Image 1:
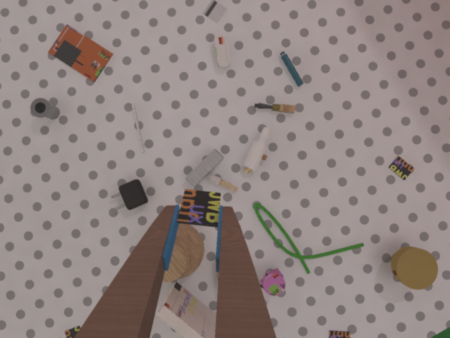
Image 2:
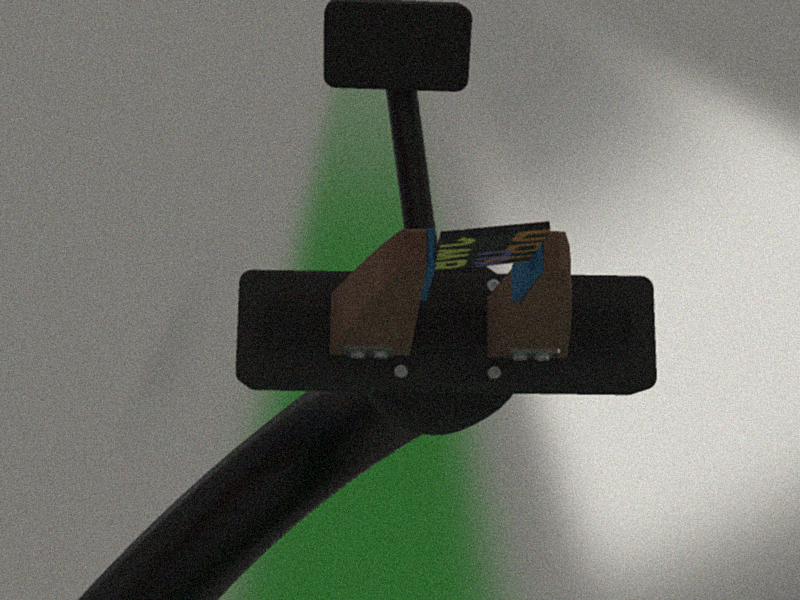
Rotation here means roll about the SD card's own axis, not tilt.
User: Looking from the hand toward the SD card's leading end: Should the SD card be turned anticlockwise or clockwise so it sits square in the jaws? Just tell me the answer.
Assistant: anticlockwise

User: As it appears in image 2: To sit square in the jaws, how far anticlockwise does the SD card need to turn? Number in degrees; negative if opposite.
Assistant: -7

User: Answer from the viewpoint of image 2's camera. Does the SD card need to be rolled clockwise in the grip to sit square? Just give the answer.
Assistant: yes

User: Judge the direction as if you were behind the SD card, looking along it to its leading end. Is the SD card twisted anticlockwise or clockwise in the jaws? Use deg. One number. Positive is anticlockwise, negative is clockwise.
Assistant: -7
